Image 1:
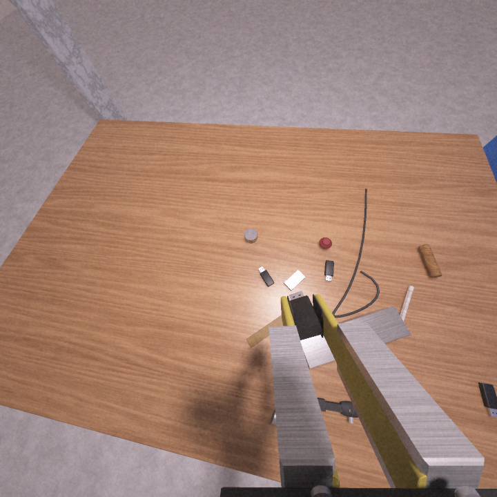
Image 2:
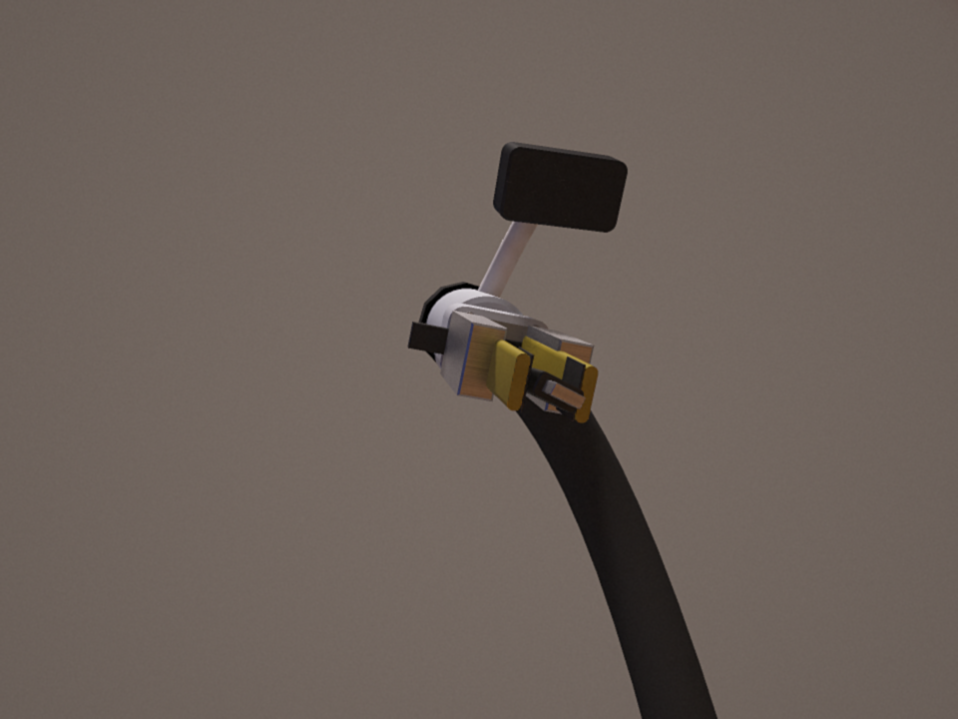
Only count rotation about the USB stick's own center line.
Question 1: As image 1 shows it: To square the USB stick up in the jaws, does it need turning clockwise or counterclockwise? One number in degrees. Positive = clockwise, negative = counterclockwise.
16
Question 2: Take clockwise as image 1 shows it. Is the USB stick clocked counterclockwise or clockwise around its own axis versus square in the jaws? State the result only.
Counterclockwise
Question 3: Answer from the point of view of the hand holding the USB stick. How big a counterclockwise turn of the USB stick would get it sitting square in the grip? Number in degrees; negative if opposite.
-16
